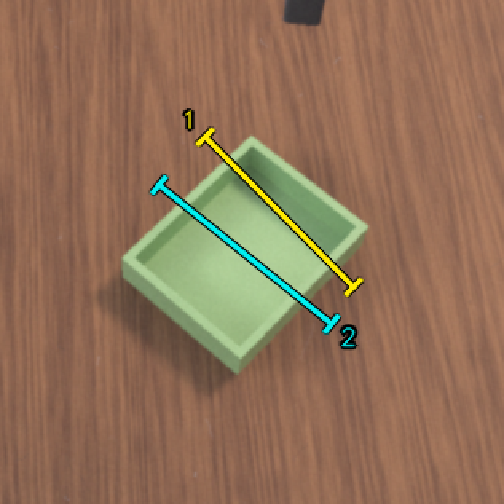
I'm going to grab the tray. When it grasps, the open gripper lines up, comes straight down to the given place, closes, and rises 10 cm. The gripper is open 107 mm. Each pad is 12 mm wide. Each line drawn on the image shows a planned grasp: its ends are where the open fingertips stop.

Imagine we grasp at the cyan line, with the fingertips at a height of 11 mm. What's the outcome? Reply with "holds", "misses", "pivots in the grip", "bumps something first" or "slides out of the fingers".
holds
